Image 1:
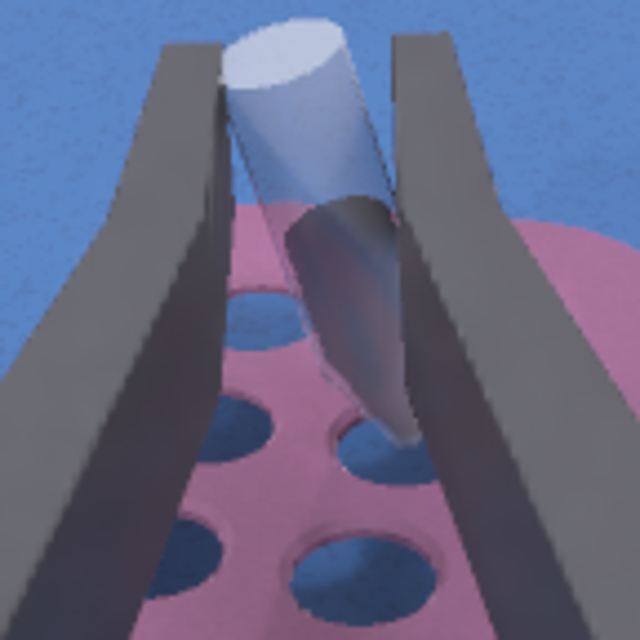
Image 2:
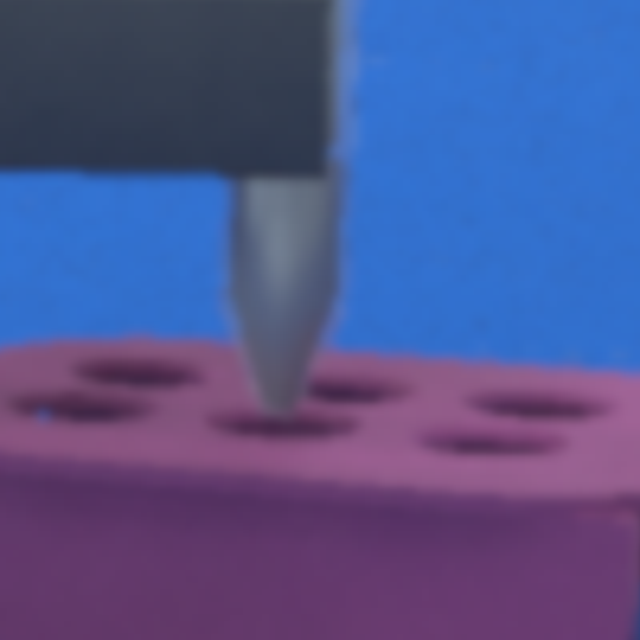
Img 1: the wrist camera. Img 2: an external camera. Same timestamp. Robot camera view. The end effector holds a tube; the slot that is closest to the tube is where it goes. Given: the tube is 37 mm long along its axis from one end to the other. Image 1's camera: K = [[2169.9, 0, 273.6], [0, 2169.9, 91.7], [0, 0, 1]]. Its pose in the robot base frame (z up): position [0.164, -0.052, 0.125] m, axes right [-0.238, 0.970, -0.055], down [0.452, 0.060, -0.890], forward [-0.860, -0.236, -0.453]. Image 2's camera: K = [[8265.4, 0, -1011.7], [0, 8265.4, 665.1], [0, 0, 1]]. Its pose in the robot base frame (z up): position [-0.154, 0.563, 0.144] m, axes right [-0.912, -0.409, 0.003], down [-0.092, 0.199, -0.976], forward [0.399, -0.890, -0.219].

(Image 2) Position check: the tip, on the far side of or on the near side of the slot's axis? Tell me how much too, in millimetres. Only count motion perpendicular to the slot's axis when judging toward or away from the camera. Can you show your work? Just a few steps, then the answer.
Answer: Image 2: tip at [277, 418], slot at [284, 423]
Image 1: tip at [409, 438], slot at [403, 438]
Let g be the gap along the axis, d the offset away from image 2's camera, and s the offset to the right in image 2
s ≈ -0.6 mm
In image 2 it looks 0.4 mm out along the axis: 0.98 g + 0.19 d = 0.4
In image 1 it looks 0.4 mm across the axis (right is positive): -1.0 d - 0.06 s = 0.4
Solving: g = 0.5 mm, d = -0.4 mm
=> near side, 0.4 mm

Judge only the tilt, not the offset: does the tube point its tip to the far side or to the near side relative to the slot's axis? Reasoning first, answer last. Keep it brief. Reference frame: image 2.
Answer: If it were straight, the tube would be seen about 79° from end-on
It's seen about 93° from end-on
Its rear end leans 93 - 79 = 14° to the far side, so its tip points to the near side
=> near side
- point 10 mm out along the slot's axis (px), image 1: [400, 337]
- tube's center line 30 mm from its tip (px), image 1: [304, 131]
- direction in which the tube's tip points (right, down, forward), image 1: [0.30, 0.85, 0.43]
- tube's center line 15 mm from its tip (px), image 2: [285, 234]
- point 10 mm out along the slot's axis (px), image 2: [289, 301]
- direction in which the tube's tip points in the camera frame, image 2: [-0.05, 1.00, -0.02]
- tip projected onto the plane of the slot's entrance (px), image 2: [276, 423]
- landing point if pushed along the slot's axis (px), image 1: [409, 442]
